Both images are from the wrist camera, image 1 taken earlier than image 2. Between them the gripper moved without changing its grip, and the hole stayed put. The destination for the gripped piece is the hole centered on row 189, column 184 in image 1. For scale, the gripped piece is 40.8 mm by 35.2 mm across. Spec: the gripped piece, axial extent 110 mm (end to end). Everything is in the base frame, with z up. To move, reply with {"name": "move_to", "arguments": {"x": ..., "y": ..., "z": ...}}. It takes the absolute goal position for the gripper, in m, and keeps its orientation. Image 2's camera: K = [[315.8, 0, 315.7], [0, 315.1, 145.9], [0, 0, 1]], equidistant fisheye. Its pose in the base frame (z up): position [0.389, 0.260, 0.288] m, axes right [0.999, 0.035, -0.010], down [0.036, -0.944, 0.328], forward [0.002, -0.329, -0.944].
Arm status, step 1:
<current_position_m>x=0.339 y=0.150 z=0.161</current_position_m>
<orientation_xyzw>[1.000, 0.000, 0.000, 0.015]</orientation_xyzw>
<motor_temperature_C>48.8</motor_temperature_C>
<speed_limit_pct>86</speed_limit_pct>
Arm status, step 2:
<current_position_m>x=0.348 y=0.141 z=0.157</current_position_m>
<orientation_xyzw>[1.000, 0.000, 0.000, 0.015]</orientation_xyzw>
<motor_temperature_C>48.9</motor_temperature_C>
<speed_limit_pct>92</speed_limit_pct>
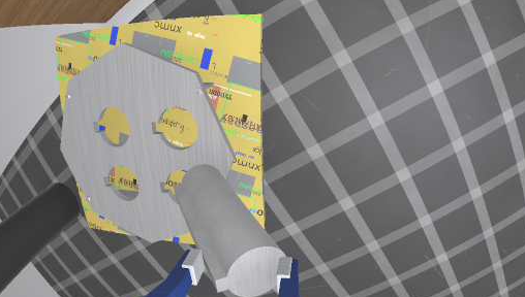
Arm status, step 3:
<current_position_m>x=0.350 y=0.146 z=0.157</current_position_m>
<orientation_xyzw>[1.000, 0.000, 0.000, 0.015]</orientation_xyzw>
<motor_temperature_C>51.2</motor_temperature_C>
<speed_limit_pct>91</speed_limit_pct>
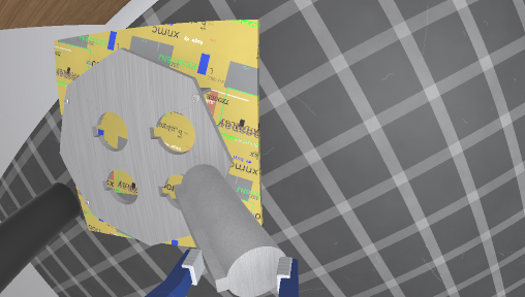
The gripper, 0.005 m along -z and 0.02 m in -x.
{"name": "move_to", "arguments": {"x": 0.330, "y": 0.146, "z": 0.152}}
